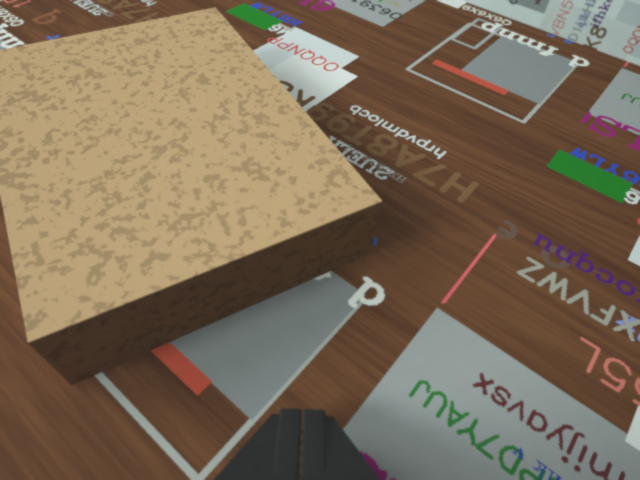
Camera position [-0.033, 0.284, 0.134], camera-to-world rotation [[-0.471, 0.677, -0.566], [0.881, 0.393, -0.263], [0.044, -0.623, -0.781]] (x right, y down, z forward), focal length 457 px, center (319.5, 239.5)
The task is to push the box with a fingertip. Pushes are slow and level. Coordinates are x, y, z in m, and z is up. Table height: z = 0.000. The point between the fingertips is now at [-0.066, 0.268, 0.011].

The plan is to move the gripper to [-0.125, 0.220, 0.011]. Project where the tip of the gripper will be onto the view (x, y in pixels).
[268, 210]

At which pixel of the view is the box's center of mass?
[161, 148]

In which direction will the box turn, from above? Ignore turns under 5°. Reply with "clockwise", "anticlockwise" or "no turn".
anticlockwise

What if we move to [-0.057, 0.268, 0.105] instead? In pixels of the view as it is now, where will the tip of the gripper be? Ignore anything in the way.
[267, 187]
